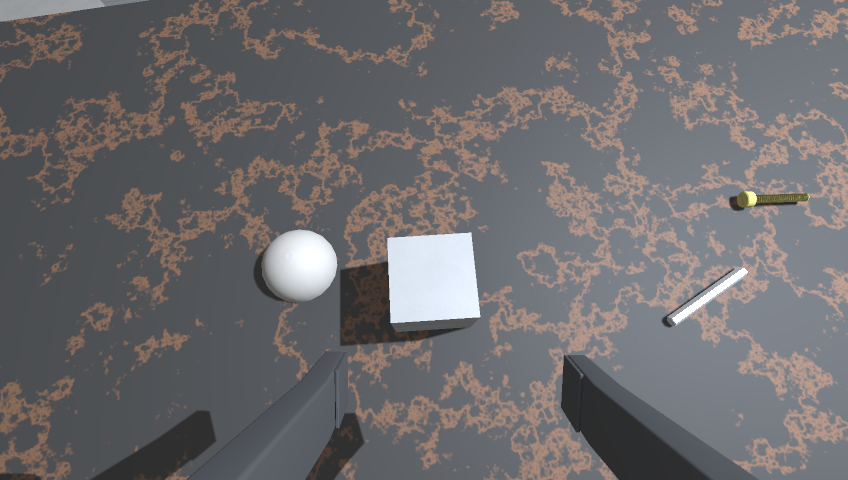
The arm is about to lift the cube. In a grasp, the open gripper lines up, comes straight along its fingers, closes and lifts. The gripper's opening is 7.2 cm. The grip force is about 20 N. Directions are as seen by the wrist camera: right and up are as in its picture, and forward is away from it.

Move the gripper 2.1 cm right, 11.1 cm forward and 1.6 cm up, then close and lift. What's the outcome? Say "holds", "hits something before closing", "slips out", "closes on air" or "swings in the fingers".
hits something before closing

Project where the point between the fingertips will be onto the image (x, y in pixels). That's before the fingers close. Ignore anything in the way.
[475, 291]

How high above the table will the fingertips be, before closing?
2.7 cm

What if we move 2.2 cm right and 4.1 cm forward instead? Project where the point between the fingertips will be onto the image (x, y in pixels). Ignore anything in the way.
[498, 347]

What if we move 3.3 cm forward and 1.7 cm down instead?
[448, 394]

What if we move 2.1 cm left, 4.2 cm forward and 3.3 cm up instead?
[398, 272]

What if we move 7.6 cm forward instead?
[443, 329]

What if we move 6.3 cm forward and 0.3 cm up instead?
[445, 328]

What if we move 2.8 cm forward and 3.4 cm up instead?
[449, 273]
